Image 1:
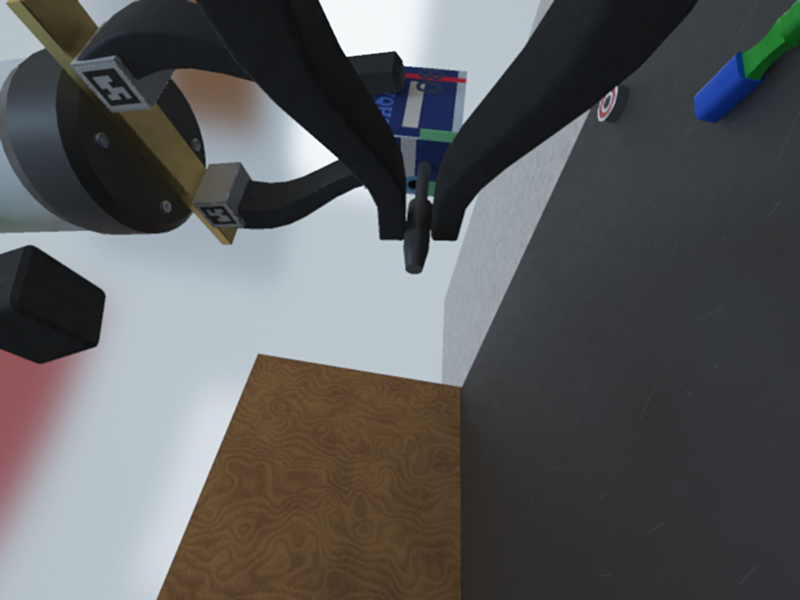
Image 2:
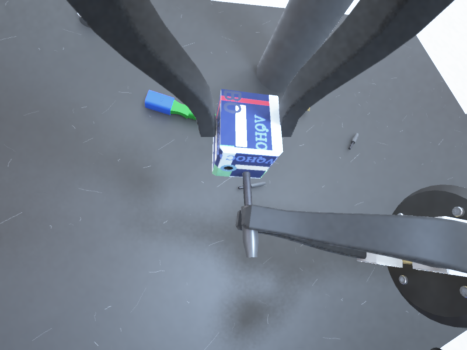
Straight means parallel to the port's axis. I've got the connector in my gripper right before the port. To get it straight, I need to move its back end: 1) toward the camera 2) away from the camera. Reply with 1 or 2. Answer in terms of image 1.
2
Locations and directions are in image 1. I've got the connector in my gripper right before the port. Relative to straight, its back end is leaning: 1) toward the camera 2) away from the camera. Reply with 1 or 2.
1
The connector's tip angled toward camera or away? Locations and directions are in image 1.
away
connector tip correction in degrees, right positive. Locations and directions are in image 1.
2
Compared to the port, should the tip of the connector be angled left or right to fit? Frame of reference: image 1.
Right.
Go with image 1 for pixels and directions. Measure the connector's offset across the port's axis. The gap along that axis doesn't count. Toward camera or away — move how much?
9.9 mm away from the camera.
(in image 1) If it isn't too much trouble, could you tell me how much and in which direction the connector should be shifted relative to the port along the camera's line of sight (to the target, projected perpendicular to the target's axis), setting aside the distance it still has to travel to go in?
9.9 mm away from the camera
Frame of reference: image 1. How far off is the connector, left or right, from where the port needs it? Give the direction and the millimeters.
2.4 mm right
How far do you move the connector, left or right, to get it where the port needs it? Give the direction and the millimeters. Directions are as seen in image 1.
2.4 mm left
